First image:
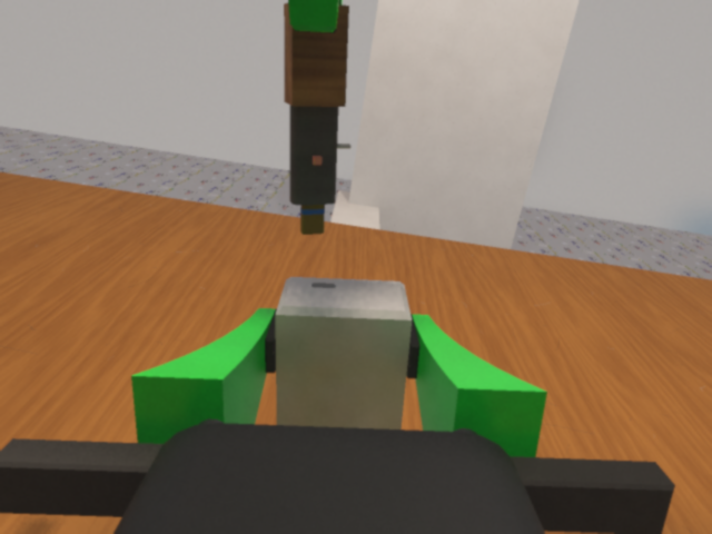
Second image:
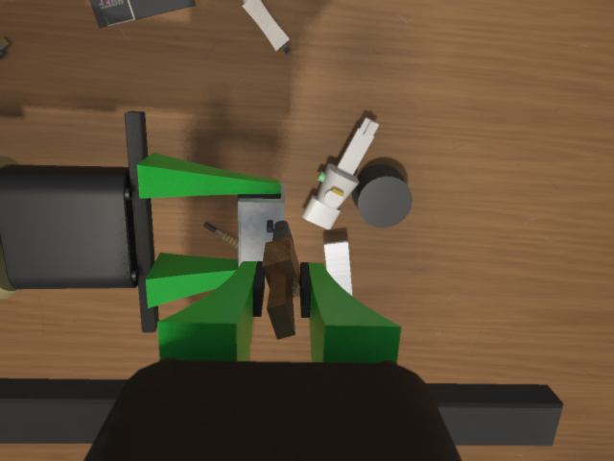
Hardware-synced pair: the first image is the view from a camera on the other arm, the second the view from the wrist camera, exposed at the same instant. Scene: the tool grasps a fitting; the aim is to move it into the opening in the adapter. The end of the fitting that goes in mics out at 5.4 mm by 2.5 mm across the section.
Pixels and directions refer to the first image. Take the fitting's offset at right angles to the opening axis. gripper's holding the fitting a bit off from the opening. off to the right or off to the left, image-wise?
to the left
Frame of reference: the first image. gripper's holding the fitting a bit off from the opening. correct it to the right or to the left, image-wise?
to the right
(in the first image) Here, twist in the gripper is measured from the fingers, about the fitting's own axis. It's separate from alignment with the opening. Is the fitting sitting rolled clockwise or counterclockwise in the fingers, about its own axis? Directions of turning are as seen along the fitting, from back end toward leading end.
Counterclockwise
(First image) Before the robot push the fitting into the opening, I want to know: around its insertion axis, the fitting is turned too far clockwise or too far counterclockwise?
Too far counterclockwise
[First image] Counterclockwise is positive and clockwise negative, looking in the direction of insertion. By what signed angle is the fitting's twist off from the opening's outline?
+18°
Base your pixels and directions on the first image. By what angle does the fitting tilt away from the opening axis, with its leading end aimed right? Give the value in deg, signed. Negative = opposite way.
0
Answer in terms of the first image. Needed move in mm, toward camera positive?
5.8 mm
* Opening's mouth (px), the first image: (323, 285)
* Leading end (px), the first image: (312, 232)
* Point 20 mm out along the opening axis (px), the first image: (326, 201)
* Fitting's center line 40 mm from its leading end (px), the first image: (315, 48)
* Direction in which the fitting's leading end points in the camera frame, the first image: [-0.05, 0.93, 0.37]
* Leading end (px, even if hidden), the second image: (283, 227)
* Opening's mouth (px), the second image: (270, 226)
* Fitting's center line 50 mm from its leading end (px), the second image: (282, 284)
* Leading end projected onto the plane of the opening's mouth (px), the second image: (284, 219)
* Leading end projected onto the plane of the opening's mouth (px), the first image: (311, 275)
